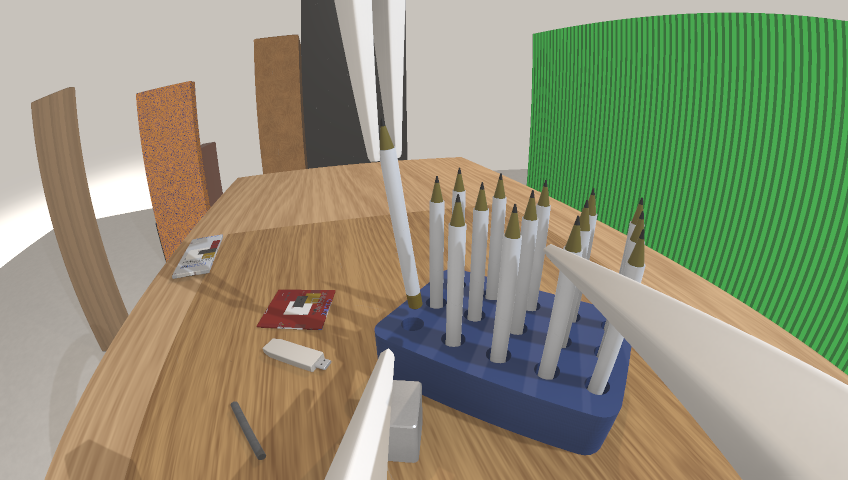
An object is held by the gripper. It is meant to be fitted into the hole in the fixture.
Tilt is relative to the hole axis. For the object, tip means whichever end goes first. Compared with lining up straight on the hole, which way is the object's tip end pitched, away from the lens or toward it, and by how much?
Away from the lens, 6°
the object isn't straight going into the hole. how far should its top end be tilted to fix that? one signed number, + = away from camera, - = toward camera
+6°
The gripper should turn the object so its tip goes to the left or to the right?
So the tip goes to the left.
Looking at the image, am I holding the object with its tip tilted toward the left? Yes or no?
No
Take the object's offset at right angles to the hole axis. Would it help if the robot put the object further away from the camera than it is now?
No
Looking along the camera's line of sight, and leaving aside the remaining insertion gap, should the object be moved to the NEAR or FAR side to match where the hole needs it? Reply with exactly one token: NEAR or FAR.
NEAR
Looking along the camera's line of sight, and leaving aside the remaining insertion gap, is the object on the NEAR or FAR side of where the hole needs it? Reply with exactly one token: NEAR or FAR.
FAR
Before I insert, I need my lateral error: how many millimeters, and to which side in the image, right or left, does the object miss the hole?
2.1 mm, right
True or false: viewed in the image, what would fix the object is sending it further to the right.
False
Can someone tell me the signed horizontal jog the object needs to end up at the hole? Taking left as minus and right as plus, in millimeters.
-2.1 mm
